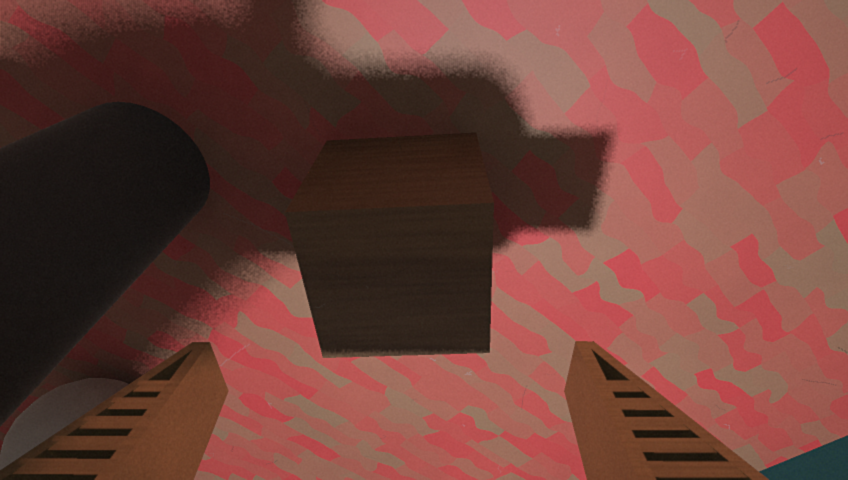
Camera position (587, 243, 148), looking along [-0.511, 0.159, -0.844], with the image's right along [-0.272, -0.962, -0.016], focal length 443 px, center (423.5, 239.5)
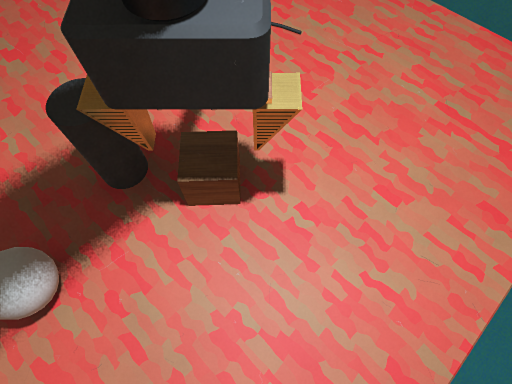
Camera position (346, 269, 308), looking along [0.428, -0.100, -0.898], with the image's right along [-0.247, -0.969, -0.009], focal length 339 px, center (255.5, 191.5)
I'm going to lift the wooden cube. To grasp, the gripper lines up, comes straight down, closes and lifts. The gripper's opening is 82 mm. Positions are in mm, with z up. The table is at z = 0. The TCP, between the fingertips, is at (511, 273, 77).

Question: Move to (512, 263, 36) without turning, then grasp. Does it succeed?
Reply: Yes

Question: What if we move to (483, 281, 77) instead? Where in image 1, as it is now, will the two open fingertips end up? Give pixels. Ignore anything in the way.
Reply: (246, 443) and (549, 444)

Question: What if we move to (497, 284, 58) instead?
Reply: (236, 355) and (517, 355)
